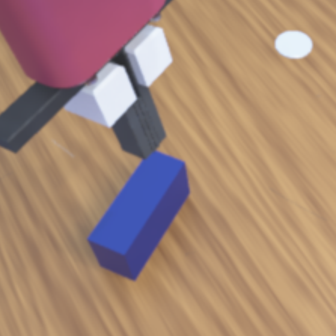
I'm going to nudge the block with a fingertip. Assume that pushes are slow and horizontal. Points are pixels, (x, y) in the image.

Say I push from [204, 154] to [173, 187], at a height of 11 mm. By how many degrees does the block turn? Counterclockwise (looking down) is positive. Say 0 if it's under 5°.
0
